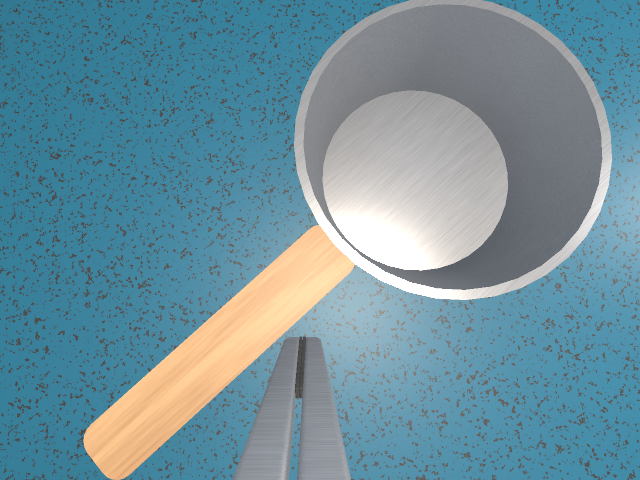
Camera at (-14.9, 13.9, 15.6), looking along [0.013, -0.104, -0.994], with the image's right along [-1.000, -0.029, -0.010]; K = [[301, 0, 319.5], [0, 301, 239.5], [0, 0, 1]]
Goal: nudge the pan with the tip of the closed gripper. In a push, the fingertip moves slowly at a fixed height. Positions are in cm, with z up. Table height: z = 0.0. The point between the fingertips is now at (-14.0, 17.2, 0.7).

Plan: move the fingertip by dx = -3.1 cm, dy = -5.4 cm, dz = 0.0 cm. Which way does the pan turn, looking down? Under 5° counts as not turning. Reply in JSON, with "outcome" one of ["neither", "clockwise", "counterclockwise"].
{"outcome": "neither"}

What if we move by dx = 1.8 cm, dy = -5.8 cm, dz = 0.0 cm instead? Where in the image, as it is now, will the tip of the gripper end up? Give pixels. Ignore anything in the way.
(271, 219)

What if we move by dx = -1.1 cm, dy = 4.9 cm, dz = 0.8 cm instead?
(322, 461)

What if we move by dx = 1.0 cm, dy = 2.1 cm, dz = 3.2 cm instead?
(267, 420)
